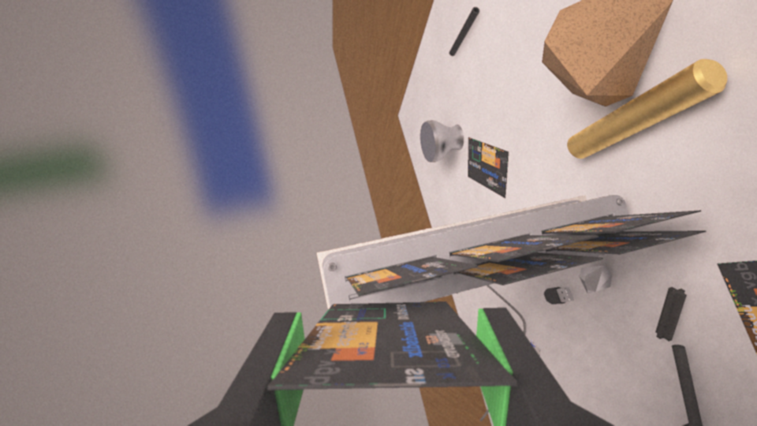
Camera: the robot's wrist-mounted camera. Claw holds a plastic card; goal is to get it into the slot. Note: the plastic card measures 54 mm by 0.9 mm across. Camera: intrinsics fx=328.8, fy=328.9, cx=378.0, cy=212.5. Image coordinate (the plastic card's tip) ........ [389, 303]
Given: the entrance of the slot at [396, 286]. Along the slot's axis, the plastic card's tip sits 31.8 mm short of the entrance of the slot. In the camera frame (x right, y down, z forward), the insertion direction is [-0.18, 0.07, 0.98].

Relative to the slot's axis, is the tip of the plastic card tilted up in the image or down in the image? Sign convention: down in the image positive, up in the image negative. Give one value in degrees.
0.0
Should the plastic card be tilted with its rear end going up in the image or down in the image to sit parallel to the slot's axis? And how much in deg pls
0.0°
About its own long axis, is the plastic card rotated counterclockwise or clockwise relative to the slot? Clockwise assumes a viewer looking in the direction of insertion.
clockwise
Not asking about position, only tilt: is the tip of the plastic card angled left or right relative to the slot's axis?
right
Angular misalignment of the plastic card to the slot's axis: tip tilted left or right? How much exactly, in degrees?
right, 12.0°
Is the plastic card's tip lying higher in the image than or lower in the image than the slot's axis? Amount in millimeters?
lower, 2.9 mm
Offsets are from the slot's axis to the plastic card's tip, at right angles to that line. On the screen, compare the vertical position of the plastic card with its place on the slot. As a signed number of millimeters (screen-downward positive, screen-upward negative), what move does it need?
-2.9 mm
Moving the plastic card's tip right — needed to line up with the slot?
yes
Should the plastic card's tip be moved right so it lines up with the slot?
yes
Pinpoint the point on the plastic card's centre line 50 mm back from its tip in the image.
[390, 335]
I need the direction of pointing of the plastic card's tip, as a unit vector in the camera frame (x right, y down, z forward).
[0.03, 0.07, 1.00]
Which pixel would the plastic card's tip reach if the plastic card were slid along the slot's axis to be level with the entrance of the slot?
[377, 292]
